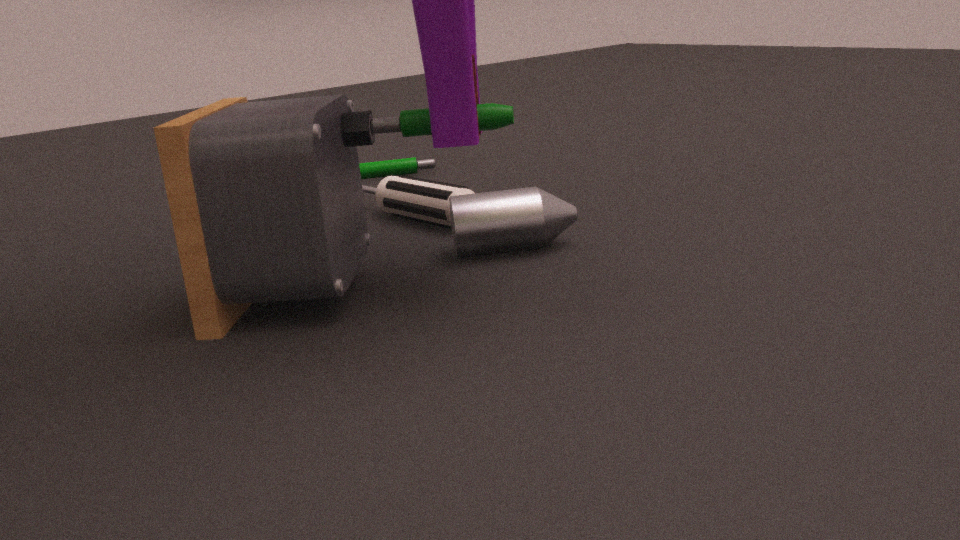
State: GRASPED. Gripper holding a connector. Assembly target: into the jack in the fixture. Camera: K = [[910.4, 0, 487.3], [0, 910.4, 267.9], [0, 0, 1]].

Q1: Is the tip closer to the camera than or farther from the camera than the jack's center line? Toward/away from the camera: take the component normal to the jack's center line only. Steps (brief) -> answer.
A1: Tip at [372, 126], jack at [371, 127]
Gap along the axis ≈ 1.5 mm
Pushed straight in, it lands at [367, 126]
Its miss has a component of 3.6 px closer to the camera
Scale that way ≈ 0.52 px/mm
Offset = 3.6 / 0.52 = 6.9 mm
=> closer
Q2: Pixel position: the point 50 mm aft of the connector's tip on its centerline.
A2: [511, 115]
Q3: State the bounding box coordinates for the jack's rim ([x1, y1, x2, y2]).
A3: [369, 119, 373, 136]
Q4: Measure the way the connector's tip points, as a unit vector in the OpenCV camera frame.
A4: [-1.00, 0.07, 0.07]
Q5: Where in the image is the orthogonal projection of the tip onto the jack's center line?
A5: [375, 127]
